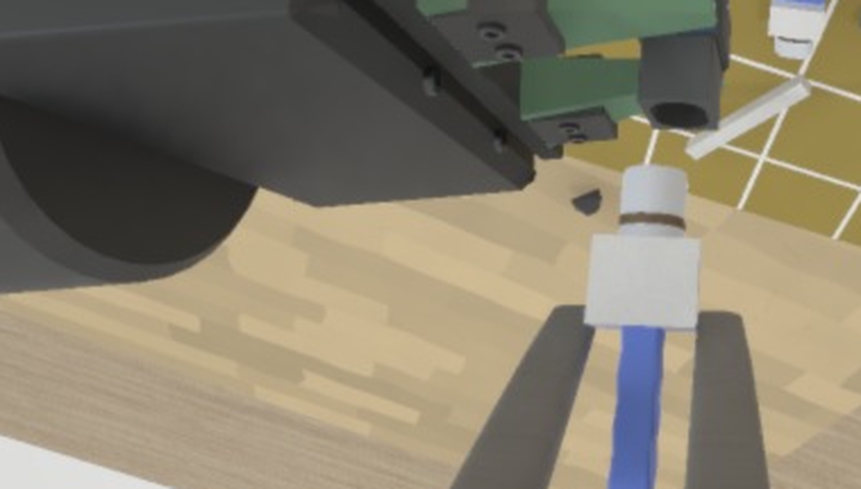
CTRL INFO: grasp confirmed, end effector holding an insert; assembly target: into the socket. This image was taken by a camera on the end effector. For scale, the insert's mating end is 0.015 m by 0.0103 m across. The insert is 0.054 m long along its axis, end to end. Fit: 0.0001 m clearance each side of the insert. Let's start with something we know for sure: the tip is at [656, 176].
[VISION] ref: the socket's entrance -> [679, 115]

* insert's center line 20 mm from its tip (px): [647, 300]
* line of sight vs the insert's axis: 76°
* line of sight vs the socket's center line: 72°
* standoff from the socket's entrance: 15.2 mm
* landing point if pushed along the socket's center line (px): [663, 89]
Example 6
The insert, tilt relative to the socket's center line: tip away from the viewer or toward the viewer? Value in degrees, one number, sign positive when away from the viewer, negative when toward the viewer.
0
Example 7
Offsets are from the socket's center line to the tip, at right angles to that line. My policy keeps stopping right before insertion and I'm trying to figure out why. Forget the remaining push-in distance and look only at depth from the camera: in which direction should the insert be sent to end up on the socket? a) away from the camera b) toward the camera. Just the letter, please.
a
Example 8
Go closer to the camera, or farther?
Farther.
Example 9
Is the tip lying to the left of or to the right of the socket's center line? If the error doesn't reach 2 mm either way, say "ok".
left
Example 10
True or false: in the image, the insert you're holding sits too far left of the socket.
True
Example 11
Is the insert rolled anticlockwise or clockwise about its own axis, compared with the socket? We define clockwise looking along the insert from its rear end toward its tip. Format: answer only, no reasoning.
clockwise
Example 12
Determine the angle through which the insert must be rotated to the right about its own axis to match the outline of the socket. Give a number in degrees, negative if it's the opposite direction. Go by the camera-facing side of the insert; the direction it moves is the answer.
-6
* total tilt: 0°
